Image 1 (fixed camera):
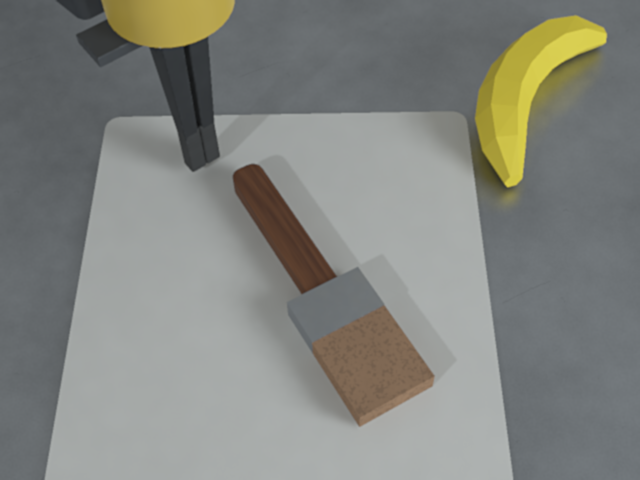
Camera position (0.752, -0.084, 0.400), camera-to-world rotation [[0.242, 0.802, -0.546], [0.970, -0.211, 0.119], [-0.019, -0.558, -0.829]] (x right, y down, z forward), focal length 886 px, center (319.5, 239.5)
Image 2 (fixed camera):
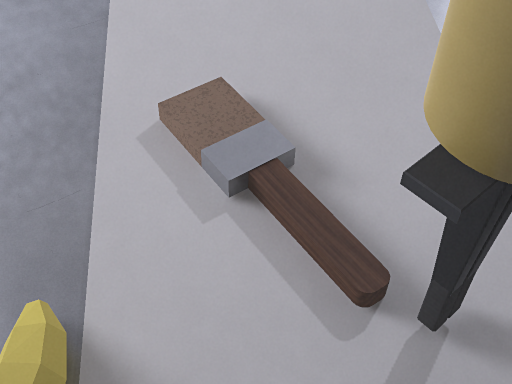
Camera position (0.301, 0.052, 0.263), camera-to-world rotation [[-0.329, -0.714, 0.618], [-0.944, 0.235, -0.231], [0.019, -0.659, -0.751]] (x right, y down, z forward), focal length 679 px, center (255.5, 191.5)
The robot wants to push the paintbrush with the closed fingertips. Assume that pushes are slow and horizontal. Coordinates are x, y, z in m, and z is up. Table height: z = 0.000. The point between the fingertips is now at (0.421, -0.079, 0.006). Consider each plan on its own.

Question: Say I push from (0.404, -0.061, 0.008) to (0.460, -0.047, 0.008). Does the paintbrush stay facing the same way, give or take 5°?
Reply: Yes

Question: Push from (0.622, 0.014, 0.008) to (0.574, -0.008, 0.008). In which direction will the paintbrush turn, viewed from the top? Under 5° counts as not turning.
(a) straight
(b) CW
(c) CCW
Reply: a

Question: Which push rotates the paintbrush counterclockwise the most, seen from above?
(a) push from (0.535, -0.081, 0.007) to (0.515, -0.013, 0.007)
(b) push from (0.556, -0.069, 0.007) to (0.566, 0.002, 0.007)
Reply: (b)

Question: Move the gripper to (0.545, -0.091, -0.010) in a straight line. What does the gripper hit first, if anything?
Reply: The table

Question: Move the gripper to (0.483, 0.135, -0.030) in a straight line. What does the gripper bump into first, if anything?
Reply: The paintbrush
